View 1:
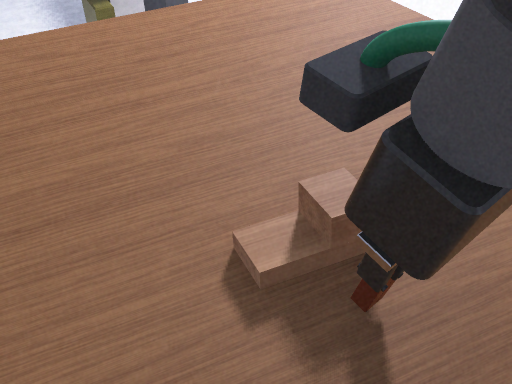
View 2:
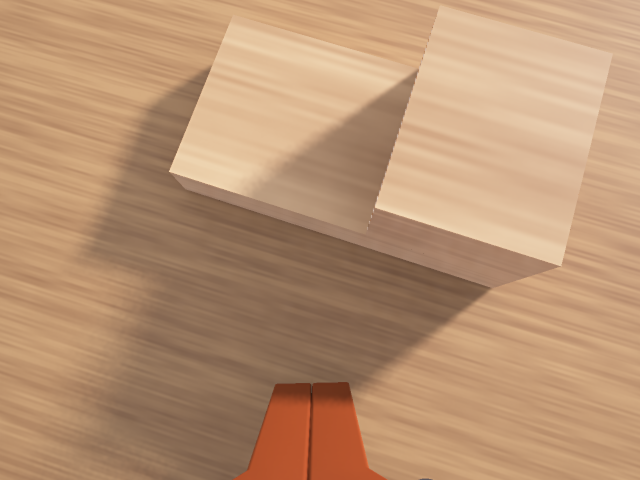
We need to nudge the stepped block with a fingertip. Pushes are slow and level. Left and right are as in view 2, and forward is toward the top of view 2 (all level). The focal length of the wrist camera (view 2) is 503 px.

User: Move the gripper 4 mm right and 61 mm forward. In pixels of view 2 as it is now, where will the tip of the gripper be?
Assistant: [327, 181]

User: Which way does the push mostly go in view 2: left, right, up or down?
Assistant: up

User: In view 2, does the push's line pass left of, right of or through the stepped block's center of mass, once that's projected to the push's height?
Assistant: Left of it

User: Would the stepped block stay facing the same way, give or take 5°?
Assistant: No.

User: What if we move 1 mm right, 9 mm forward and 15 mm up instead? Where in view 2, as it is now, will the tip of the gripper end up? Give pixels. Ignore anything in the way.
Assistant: [316, 373]

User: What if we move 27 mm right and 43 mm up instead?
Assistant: [462, 440]
